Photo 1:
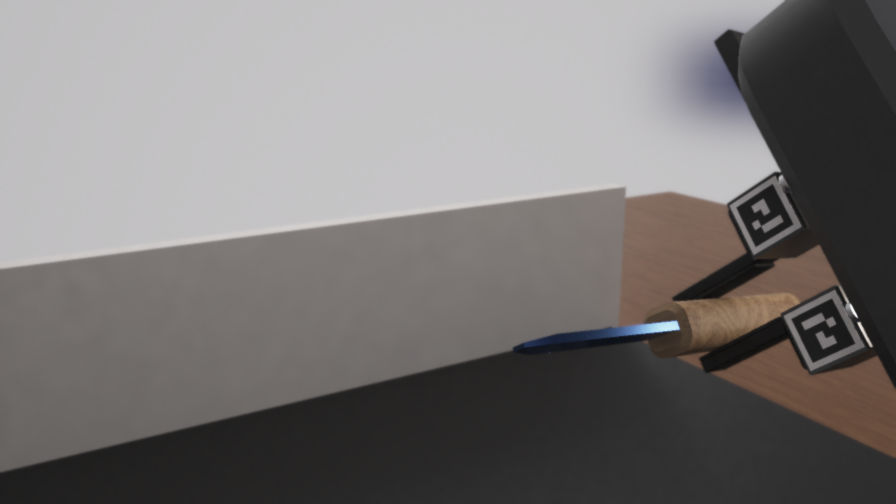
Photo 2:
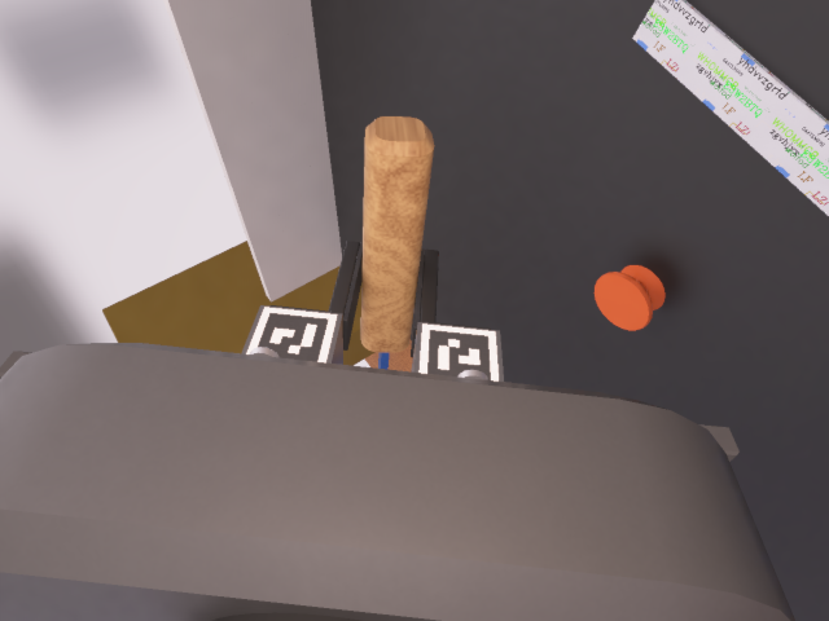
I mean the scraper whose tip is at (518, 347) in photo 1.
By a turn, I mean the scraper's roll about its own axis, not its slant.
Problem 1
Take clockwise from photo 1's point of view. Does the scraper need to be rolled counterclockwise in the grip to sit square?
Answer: Yes

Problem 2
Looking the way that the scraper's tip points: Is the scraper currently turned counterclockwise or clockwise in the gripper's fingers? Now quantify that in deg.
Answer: Counterclockwise, 8°

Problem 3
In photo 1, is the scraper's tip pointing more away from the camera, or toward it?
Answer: Toward
